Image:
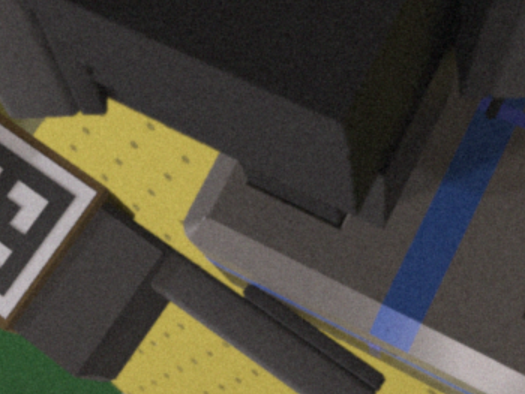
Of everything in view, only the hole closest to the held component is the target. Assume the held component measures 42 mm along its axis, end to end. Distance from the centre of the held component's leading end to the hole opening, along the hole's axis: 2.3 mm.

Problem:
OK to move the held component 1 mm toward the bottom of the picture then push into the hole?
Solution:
No. That move goes the wrong way. Move the held component 1 mm toward the top of the picture. Then slide it straight in.
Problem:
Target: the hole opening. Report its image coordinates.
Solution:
(316, 160)
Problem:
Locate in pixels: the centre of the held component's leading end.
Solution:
(315, 160)
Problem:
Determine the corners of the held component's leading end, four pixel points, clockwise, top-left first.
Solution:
(294, 101), (379, 139), (337, 222), (252, 181)
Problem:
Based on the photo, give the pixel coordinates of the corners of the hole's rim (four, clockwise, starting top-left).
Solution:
(294, 96), (385, 137), (340, 226), (248, 182)
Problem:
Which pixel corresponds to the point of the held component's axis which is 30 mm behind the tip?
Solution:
(282, 18)
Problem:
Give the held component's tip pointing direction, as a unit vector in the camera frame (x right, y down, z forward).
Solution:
[0.19, 0.29, 0.94]
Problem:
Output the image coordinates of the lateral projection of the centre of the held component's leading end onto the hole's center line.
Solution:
(315, 152)
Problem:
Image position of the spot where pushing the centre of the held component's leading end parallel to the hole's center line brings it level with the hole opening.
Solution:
(317, 167)
